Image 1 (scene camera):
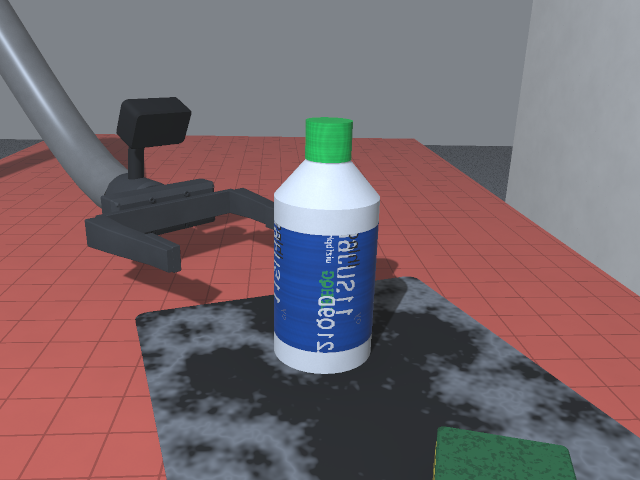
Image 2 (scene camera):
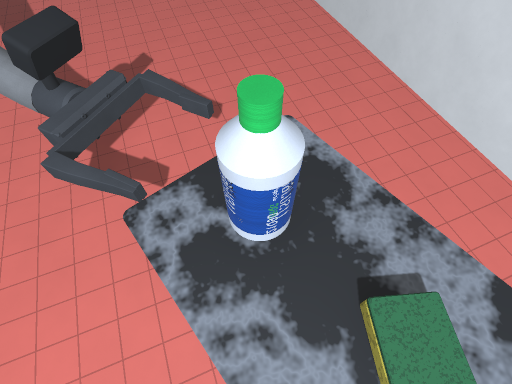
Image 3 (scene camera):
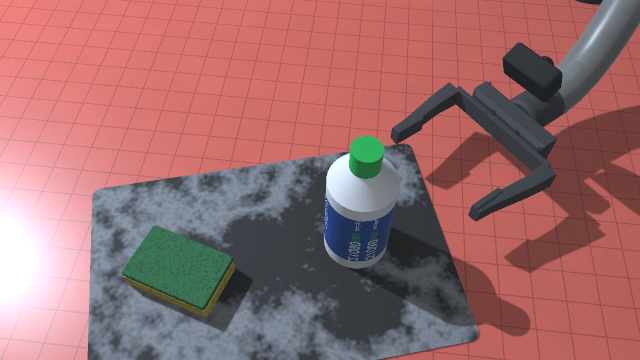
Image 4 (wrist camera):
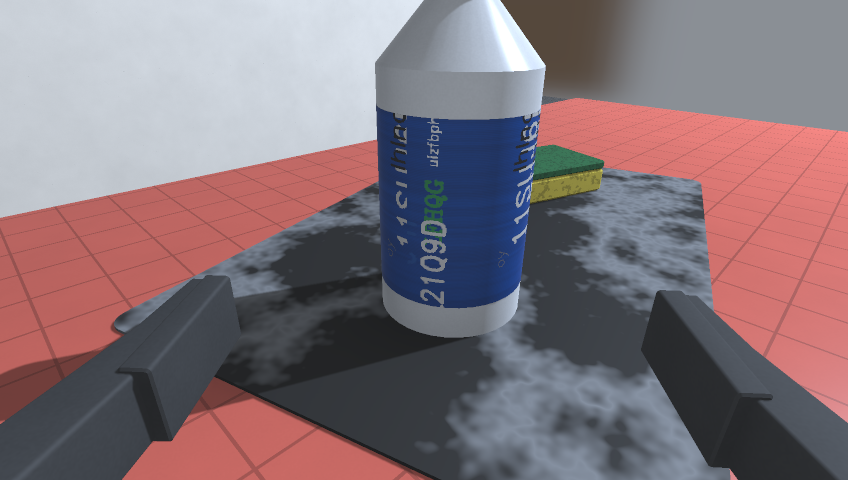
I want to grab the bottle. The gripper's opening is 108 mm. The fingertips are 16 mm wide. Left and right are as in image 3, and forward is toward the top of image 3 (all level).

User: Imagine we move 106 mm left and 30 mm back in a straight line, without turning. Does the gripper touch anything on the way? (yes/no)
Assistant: yes
